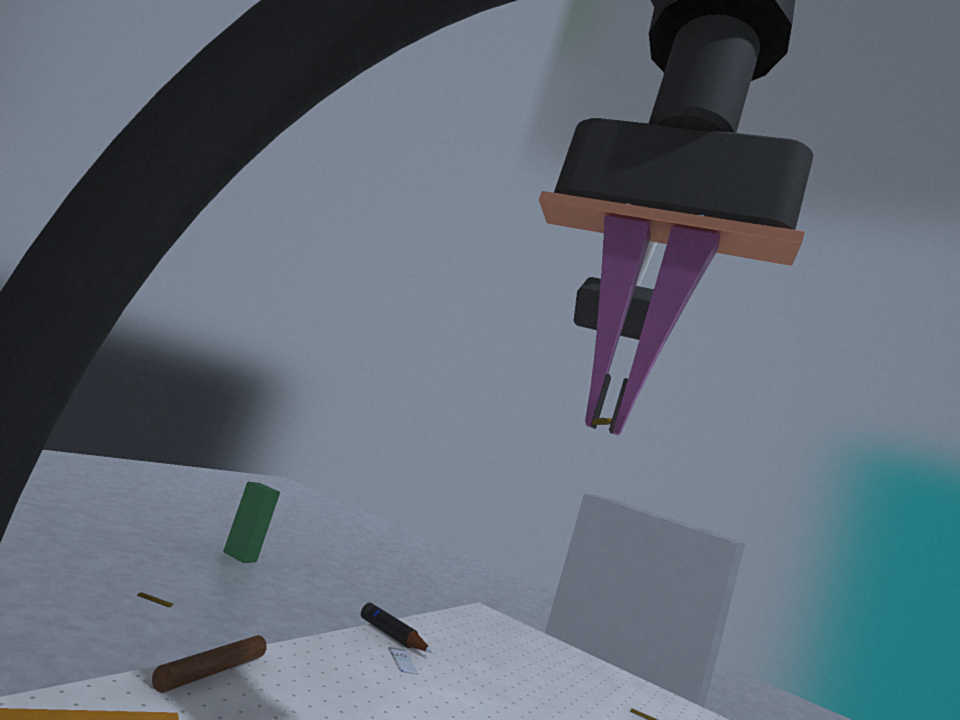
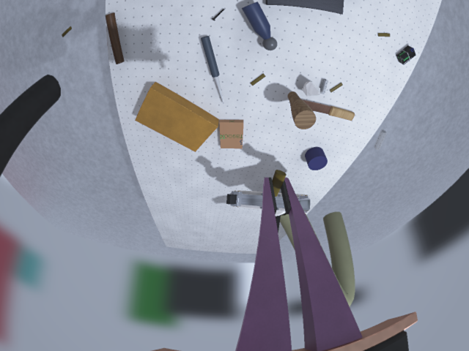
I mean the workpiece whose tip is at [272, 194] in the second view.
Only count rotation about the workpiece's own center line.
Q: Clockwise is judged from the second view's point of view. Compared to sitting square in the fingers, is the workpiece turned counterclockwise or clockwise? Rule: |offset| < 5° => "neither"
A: clockwise

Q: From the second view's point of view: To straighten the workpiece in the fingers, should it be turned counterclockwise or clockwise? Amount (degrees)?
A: counterclockwise, 27°

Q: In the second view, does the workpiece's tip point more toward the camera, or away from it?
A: away
